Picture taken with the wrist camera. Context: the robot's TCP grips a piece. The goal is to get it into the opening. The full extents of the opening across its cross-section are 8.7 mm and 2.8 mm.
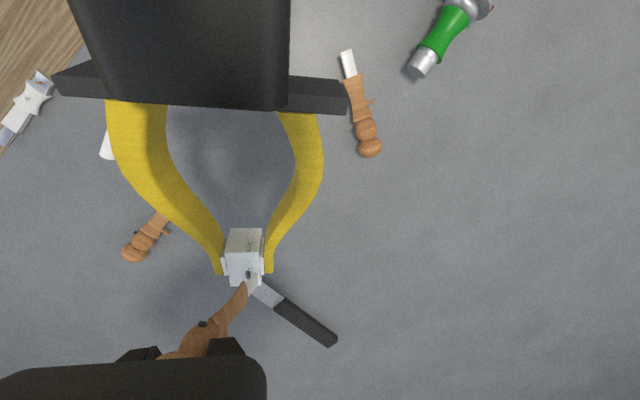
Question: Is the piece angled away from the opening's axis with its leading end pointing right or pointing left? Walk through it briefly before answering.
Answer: Leading end at (255, 279)
50 mm back along its center line: (207, 338)
If it were straight, that would be at (244, 374)
The difference has a component of 40.8 px left
At about 2.46 px/mm, that's 40.8 / 2.46 = 16.6 mm
Its tail end leans asin(16.6 / 50) = 19° that way, so its leading end points right
Answer: right
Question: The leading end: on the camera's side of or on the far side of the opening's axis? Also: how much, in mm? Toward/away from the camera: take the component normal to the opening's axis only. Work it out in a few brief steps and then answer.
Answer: Leading end at (255, 279), opening at (248, 275)
Gap along the axis ≈ 1.9 mm
Pushed straight in, it lands at (256, 276)
Its miss has a component of 0.1 px away from the camera
Scale that way ≈ 1.03 px/mm
Offset = 0.1 / 1.03 = 0.1 mm
Answer: 0.1 mm to the far side
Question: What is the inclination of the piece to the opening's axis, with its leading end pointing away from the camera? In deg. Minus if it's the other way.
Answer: 23
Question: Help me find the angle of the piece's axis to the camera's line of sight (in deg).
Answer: 36
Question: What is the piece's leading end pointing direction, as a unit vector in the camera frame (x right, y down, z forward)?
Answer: [0.14, -0.18, 0.97]
